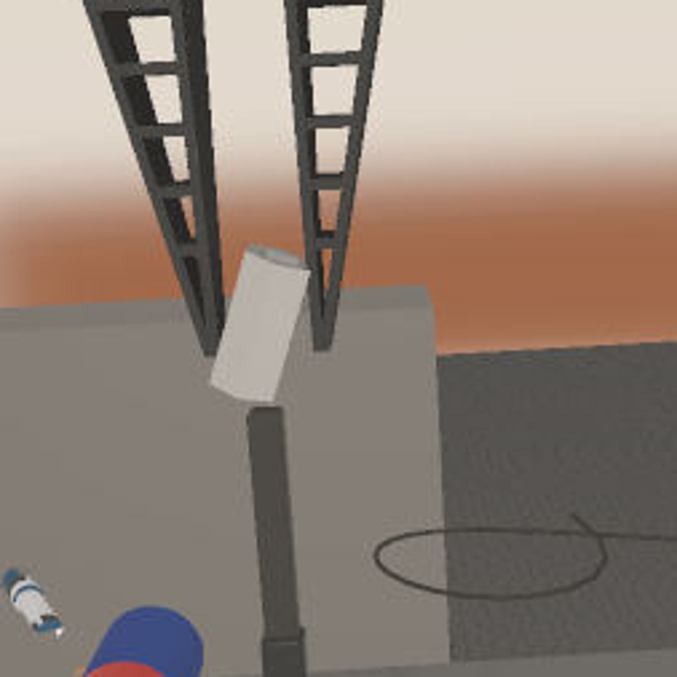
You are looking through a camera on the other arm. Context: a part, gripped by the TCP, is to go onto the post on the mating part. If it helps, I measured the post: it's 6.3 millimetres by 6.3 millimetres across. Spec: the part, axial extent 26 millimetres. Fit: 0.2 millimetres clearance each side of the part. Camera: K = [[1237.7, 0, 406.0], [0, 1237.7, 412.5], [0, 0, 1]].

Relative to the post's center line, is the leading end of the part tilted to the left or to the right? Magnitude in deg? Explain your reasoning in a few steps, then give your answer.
Leading end at (243, 388)
20 mm back along its center line: (271, 288)
If it were straight, that would be at (234, 281)
The difference has a component of 36.7 px to the right
At about 5.54 px/mm, that's 36.7 / 5.54 = 6.6 mm
Its tail end leans asin(6.6 / 20) = 19° that way, so its leading end points to the left
So: left, 19 degrees
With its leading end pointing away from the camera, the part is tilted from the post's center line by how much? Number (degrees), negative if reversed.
8
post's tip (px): (265, 409)
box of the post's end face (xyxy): [248, 405, 280, 414]
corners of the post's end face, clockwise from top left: (252, 407), (280, 405), (277, 412), (248, 414)
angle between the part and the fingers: 21 degrees
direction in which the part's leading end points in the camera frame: [-0.30, 0.90, 0.31]
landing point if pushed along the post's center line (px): (244, 407)
